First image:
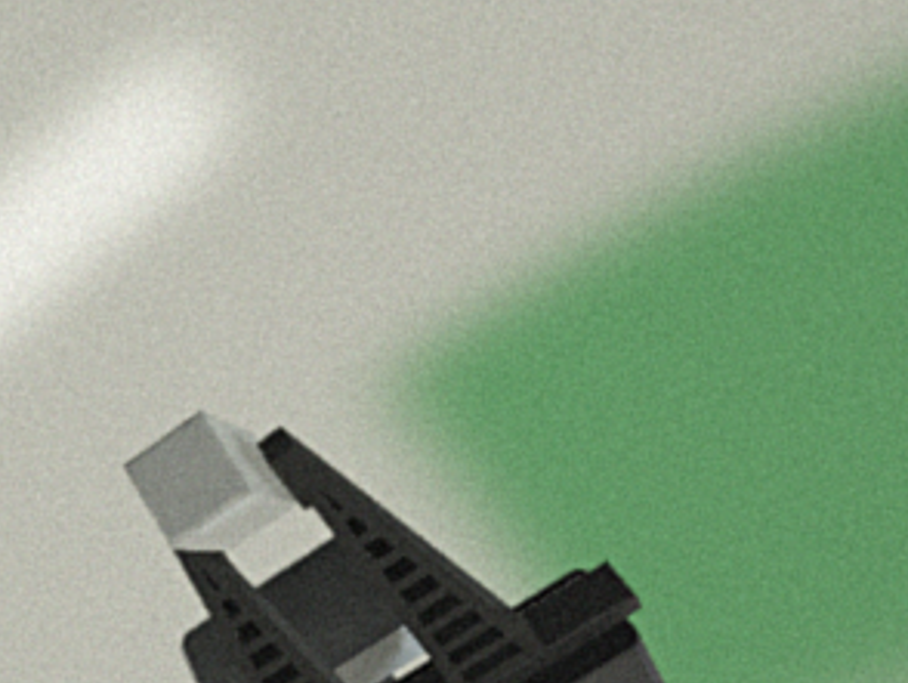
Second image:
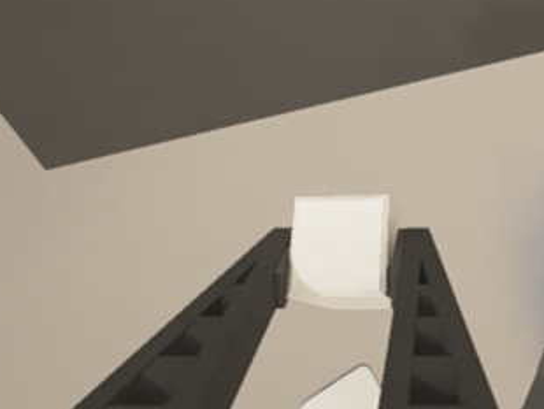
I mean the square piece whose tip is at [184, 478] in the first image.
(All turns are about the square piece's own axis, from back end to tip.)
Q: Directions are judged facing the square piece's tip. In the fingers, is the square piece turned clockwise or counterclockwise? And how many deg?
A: 0 deg
